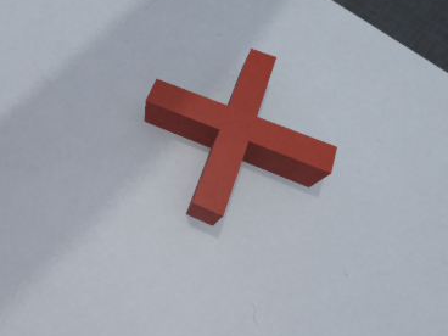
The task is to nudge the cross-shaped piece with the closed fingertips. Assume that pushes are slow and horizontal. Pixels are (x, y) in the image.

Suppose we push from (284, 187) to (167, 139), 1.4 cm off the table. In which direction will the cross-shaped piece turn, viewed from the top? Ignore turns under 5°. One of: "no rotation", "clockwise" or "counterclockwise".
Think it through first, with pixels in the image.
In the image, it goes mostly left.
The center of mass is at (232, 133).
The push's line passes below the center of mass.
Pushing left, below the center of mass, turns it clockwise.
Answer: clockwise
